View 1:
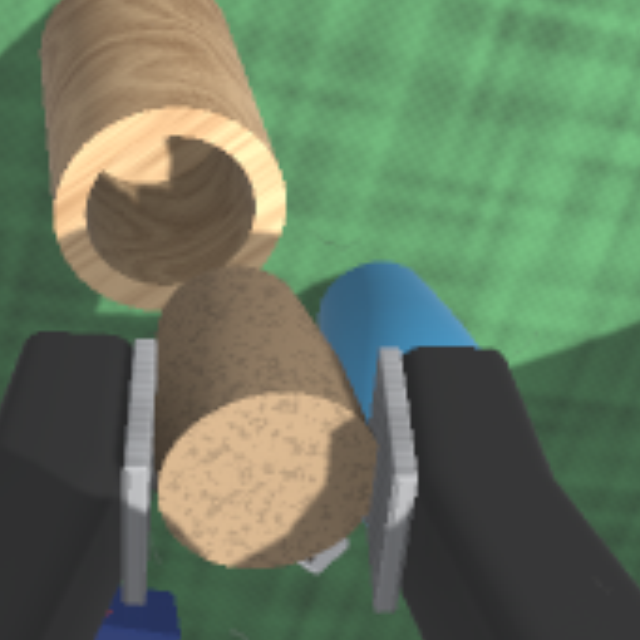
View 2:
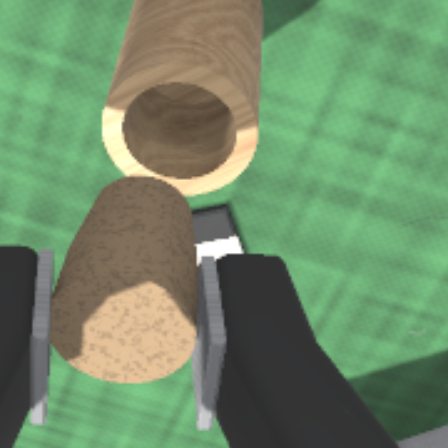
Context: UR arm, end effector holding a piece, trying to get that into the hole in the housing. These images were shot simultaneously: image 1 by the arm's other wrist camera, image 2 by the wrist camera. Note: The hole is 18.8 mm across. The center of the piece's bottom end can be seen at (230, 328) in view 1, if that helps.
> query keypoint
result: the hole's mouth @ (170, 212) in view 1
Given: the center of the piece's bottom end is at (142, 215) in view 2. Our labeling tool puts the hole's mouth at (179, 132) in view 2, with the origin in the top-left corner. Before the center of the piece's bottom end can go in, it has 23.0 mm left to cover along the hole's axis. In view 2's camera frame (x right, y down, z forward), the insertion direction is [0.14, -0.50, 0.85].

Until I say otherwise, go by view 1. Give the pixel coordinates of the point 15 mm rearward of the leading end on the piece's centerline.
(254, 419)

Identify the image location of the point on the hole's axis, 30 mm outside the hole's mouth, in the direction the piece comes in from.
(206, 369)

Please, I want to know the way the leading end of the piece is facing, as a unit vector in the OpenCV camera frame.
[-0.15, -0.41, 0.90]

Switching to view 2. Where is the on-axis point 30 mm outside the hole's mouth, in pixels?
(160, 249)

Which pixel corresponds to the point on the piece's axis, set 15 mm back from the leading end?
(129, 283)

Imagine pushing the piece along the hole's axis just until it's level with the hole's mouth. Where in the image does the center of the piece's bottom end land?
(159, 129)

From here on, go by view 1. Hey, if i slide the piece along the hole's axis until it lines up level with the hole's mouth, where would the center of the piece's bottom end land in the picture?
(200, 212)

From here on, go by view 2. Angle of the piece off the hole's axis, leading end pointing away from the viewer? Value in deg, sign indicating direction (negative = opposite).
0

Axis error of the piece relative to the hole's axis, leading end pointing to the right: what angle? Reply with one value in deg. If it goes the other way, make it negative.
0

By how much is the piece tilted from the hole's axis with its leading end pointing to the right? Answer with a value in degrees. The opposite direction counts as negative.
0

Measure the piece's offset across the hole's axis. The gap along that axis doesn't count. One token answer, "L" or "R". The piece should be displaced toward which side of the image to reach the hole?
R

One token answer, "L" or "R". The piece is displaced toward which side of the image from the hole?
L
